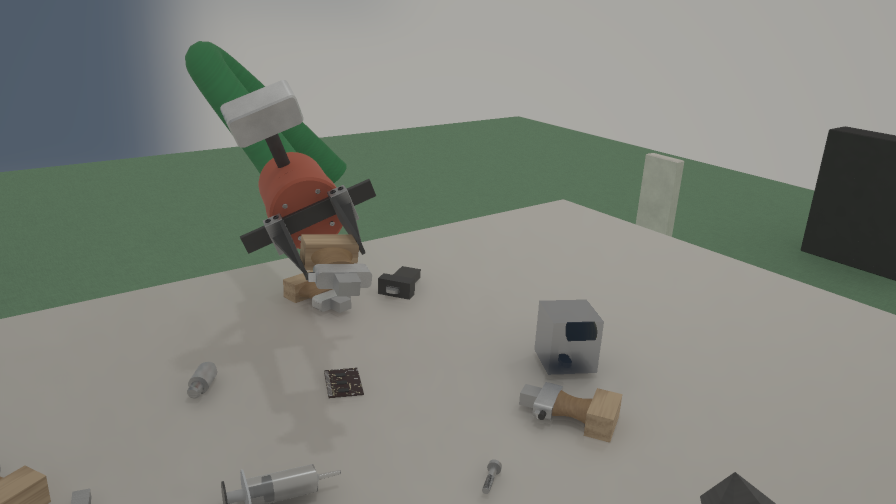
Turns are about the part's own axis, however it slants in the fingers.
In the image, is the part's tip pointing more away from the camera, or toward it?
Toward
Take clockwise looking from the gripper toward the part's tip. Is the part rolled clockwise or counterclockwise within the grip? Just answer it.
Counterclockwise
